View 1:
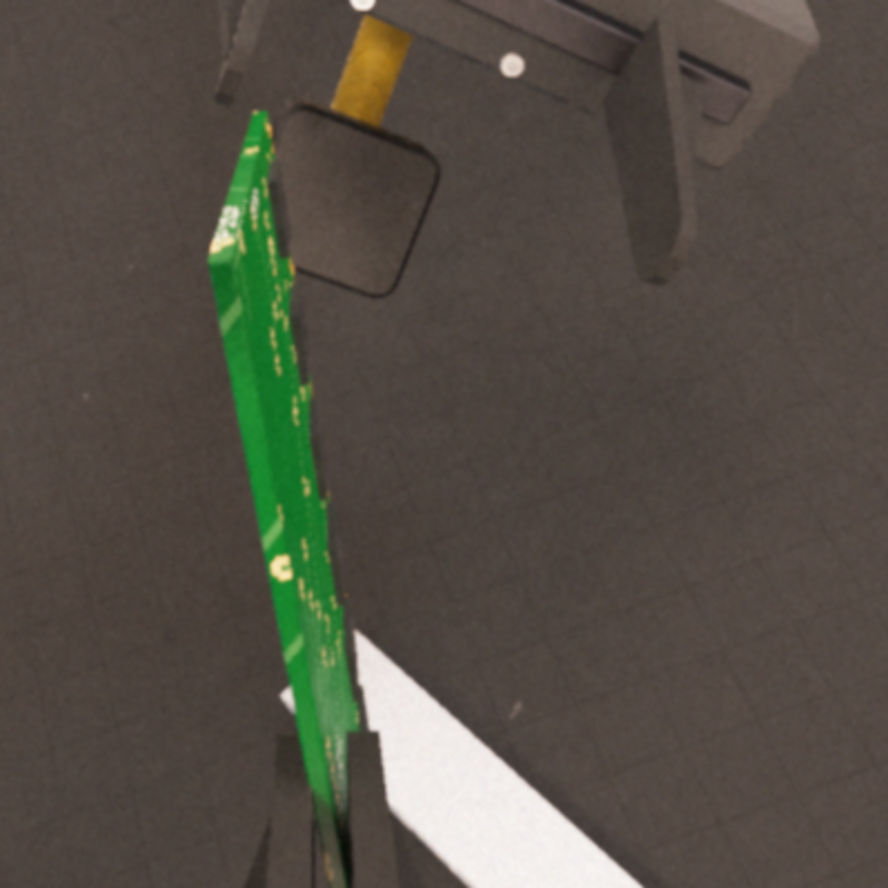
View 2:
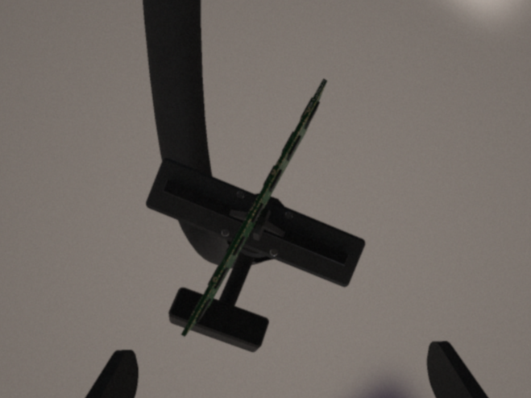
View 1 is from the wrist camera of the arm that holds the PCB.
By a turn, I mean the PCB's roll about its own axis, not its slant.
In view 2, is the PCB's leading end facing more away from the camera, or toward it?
Toward

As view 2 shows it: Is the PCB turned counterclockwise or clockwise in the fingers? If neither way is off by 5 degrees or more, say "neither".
Clockwise

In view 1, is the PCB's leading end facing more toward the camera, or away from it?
Away
